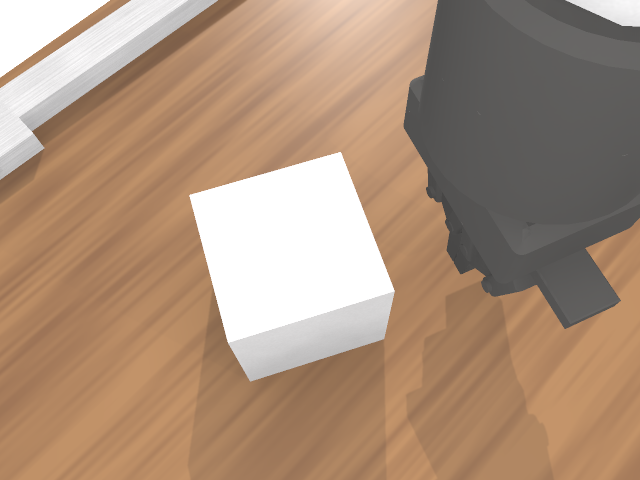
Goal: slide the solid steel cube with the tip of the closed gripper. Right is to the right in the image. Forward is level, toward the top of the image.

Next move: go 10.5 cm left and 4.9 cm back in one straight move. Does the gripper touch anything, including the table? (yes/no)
yes
